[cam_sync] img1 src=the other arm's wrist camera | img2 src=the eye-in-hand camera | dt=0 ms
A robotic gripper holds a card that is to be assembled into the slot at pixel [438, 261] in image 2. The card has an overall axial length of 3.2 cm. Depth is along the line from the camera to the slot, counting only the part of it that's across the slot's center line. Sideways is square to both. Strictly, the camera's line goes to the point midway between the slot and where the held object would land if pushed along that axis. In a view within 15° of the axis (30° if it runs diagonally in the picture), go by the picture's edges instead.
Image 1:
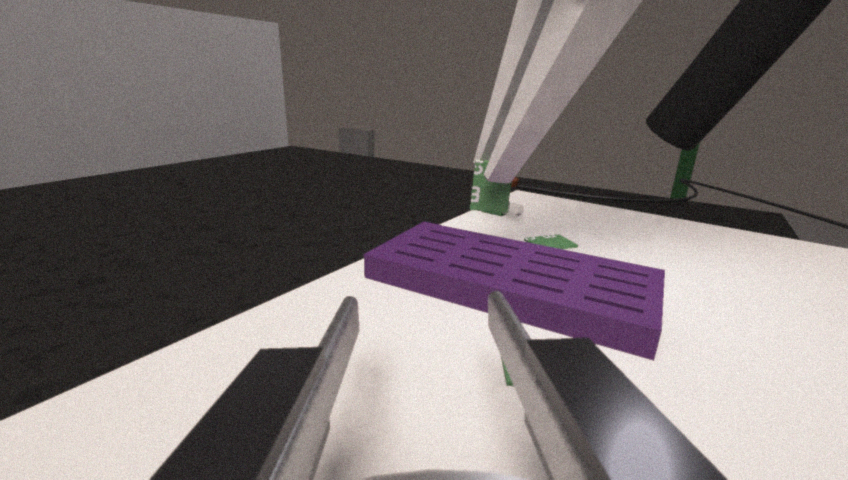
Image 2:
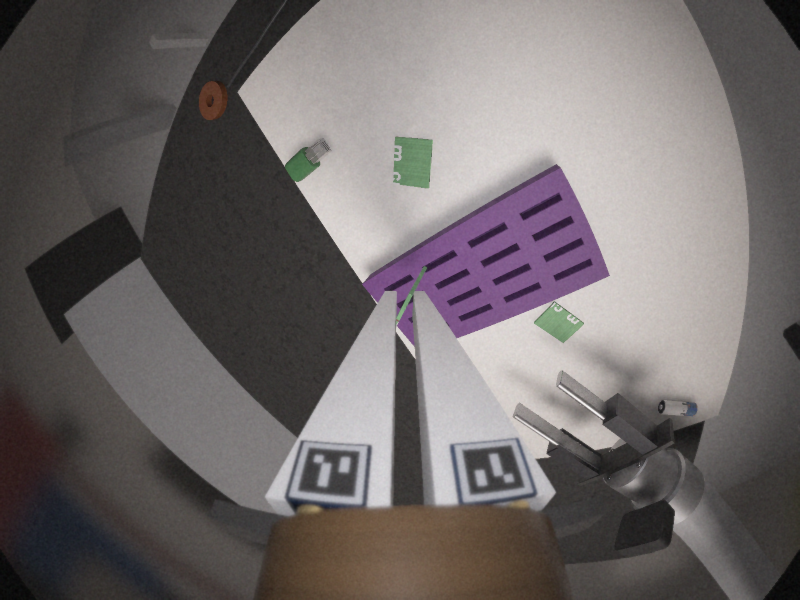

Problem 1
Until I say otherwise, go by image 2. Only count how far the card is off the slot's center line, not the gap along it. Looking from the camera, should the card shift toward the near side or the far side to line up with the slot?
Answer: Near side

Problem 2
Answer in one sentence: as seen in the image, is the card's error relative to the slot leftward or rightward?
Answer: Its error is leftward.

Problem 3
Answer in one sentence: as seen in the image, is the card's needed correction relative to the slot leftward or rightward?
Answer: Its needed correction is rightward.

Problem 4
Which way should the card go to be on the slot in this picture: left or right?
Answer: right

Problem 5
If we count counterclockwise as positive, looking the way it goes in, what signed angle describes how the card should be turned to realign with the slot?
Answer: -29.2°

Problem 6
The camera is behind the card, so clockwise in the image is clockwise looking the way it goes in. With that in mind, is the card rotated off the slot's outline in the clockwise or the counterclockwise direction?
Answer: It's rotated off in the counterclockwise direction.

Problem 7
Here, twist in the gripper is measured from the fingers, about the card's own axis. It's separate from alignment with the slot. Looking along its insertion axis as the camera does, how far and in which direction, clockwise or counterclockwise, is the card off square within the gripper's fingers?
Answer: It's 21.6° clockwise off square in the fingers.

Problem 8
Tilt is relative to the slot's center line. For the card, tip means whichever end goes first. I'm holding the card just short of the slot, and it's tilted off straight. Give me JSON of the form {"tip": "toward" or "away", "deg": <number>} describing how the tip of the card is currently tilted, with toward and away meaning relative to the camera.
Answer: {"tip": "away", "deg": 2.3}

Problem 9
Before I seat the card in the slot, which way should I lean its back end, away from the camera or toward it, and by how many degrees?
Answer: Away from the camera, by 2.3 degrees.
